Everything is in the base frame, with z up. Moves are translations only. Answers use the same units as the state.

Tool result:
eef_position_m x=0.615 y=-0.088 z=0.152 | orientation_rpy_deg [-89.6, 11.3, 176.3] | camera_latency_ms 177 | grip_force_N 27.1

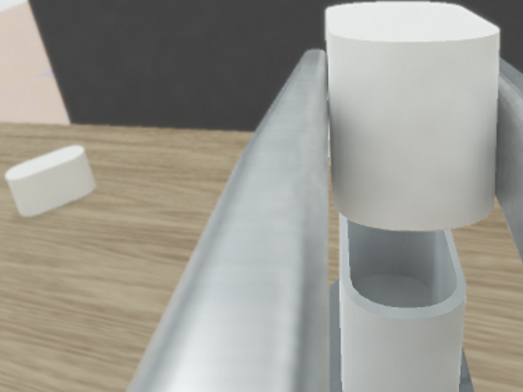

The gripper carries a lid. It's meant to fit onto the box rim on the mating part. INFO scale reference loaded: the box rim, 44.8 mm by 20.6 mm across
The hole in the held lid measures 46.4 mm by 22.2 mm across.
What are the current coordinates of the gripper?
x=0.615 y=-0.088 z=0.152
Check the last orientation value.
[-89.6, 11.3, 176.3]
